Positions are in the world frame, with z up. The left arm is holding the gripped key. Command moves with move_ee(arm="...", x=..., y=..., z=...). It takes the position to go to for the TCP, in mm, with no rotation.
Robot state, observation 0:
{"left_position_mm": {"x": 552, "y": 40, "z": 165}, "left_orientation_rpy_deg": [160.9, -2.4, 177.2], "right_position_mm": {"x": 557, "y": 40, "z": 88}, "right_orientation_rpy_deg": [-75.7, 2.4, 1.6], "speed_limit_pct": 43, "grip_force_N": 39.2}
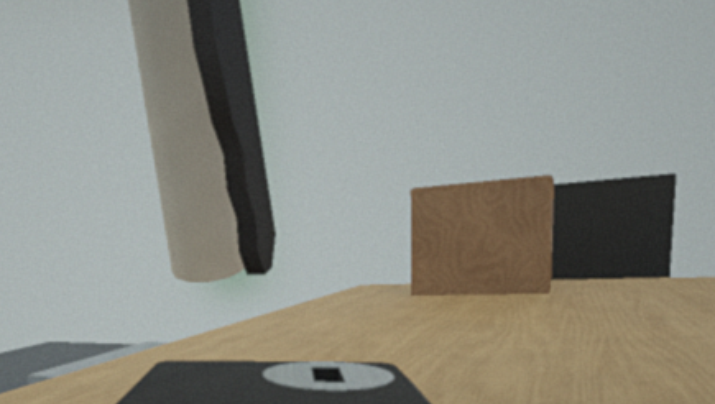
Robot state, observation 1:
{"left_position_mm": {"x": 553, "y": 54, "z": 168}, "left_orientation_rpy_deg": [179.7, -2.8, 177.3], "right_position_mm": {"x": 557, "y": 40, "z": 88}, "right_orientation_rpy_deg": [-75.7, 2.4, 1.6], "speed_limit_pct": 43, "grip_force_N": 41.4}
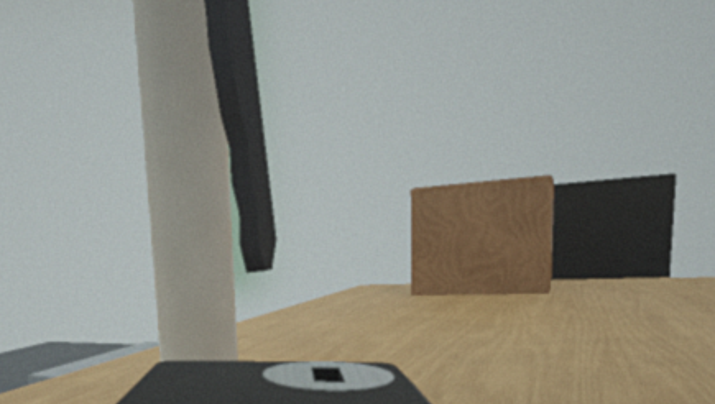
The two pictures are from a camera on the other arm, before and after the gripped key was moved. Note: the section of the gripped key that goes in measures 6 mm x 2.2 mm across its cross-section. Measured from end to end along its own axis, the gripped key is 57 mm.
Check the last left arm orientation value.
[179.7, -2.8, 177.3]
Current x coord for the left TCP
553
